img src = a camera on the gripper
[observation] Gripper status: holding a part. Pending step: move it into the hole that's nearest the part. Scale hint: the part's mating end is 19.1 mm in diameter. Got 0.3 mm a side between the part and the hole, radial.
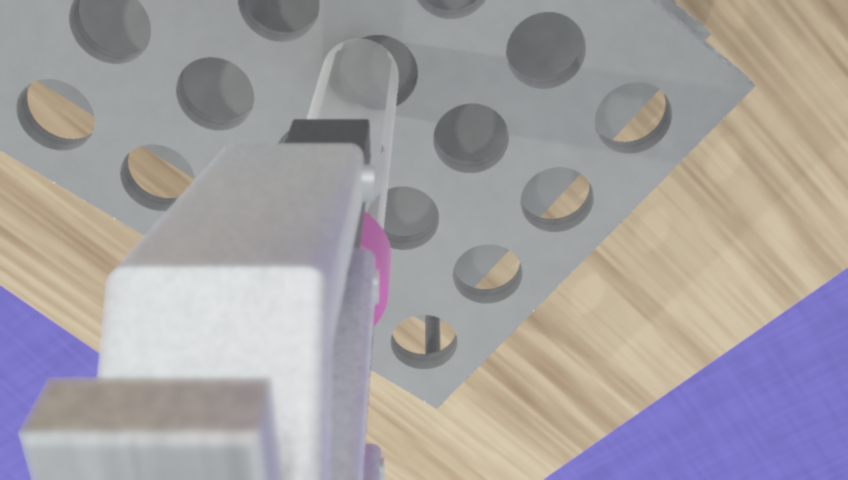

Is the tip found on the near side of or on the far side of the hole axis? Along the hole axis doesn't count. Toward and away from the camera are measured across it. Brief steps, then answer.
Tip at x=360, y=74, hole at x=378, y=73
Gap along the axis ≈ 0.4 mm
Pushed straight in, it lands at x=360, y=73
Its miss has a component of 3.2 px to the far side
Scale that way ≈ 3.82 px/mm
Offset = 3.2 / 3.82 = 0.8 mm
Answer: far side
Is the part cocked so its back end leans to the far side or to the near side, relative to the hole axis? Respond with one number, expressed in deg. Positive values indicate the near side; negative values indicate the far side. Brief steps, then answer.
If it were straight, the part would be seen about 20° from end-on
It's seen about 22° from end-on
Its back end leans 22 - 20 = 2° to the far side, so its tip points to the near side
Answer: -2
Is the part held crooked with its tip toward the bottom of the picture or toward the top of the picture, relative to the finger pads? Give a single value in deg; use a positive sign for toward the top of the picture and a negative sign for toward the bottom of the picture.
1
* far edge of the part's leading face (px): x=356, y=105
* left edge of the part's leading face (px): x=326, y=68
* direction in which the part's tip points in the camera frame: [0.01, -0.52, 0.86]
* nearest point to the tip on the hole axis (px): x=378, y=73
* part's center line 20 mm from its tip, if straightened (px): x=355, y=104
